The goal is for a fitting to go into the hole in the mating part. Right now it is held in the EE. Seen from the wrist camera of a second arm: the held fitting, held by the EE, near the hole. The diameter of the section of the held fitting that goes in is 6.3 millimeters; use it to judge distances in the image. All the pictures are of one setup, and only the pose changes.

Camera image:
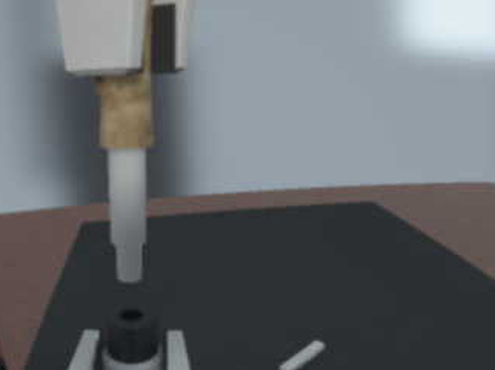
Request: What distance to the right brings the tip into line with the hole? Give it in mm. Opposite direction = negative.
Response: 0.0
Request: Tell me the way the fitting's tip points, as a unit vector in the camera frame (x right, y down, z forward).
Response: [-0.01, 0.92, 0.39]

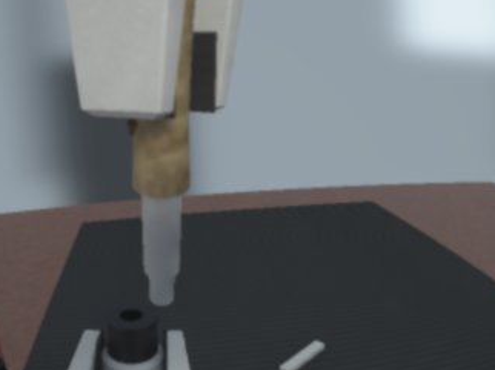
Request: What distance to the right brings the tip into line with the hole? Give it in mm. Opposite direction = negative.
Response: -8.4
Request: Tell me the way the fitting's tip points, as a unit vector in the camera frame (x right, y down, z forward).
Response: [0.00, 0.79, 0.62]

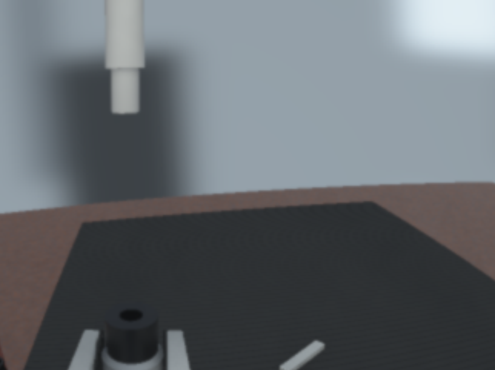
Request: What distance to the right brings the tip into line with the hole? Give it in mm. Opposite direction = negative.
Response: 0.0
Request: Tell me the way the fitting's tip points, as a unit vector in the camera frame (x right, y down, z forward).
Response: [0.00, 0.92, 0.39]

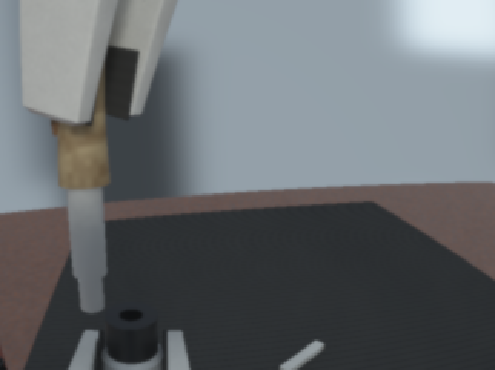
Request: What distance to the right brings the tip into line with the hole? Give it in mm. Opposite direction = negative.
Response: +10.4
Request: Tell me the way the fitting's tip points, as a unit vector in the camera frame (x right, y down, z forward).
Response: [0.00, 0.92, 0.39]
